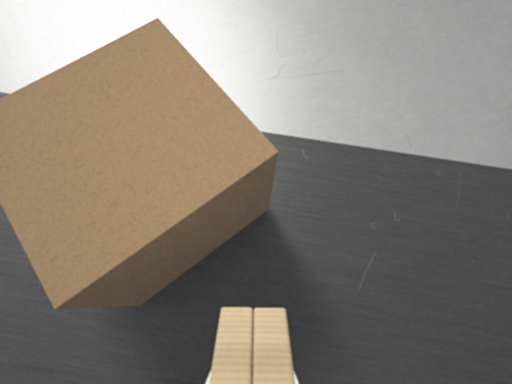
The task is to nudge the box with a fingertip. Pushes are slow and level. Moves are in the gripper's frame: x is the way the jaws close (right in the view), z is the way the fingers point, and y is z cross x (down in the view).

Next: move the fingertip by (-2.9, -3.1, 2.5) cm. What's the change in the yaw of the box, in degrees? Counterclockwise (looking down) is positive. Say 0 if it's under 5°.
0

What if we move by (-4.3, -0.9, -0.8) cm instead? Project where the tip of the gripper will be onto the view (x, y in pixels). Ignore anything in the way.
(116, 310)

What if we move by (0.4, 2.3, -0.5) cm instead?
(264, 379)

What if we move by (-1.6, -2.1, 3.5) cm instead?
(218, 218)

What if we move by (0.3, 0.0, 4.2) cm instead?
(261, 253)

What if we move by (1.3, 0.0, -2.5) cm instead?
(299, 383)

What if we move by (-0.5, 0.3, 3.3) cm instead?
(244, 268)

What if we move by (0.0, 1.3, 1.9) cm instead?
(253, 307)
